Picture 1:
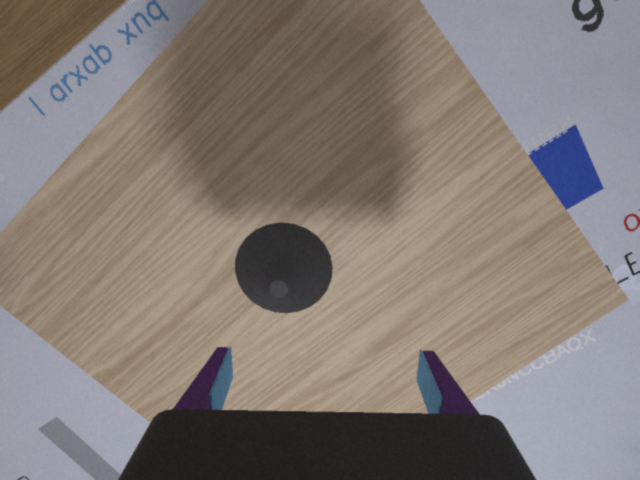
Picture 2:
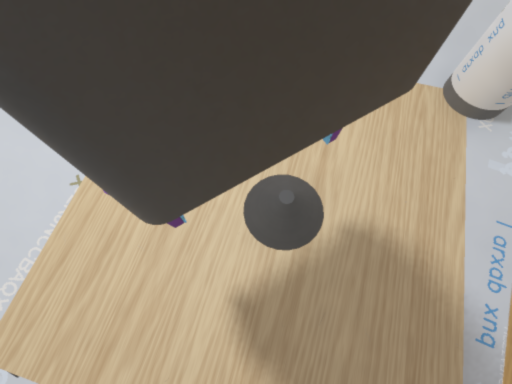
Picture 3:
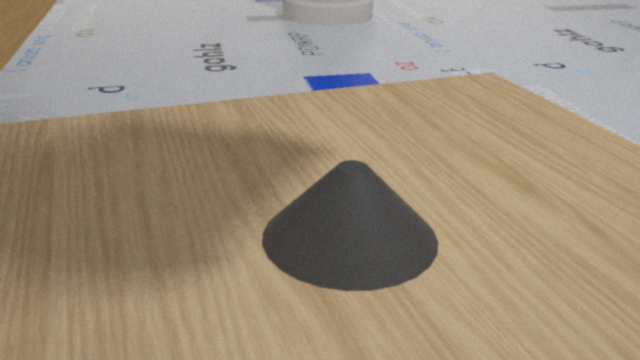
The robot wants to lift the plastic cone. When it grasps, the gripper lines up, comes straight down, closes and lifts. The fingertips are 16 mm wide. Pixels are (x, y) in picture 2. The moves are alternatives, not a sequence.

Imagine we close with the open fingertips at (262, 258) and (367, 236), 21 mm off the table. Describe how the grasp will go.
The fingers miss it, and close on air.

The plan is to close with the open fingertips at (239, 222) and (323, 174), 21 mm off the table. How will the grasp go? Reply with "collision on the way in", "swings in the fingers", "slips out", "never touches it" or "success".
slips out

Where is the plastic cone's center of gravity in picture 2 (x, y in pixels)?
(284, 206)
